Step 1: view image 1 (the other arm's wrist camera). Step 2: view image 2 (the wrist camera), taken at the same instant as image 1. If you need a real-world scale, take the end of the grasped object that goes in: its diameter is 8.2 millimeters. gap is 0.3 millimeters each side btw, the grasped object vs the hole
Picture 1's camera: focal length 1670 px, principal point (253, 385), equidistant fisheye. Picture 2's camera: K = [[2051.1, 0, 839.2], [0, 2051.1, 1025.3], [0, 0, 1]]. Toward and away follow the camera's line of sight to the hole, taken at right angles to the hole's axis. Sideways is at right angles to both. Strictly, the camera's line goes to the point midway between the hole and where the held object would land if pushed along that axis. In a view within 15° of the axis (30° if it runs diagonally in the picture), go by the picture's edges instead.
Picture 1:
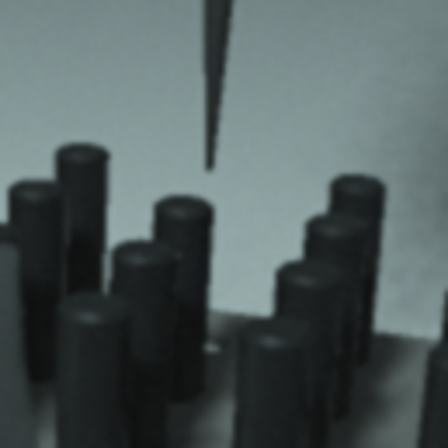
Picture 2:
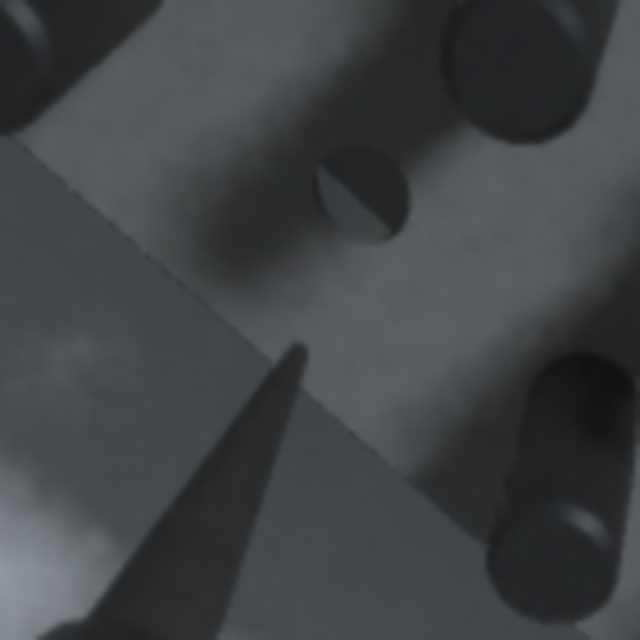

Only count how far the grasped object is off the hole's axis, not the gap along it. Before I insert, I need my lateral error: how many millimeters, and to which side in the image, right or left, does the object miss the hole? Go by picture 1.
1.6 mm, left

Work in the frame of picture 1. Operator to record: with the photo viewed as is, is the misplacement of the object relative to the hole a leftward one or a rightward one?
Leftward

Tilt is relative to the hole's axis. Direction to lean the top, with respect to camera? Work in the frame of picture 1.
Toward the camera.

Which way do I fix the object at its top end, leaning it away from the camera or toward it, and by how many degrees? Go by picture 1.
Toward the camera, 2°

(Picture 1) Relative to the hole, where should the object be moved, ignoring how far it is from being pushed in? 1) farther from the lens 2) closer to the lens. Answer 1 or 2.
2
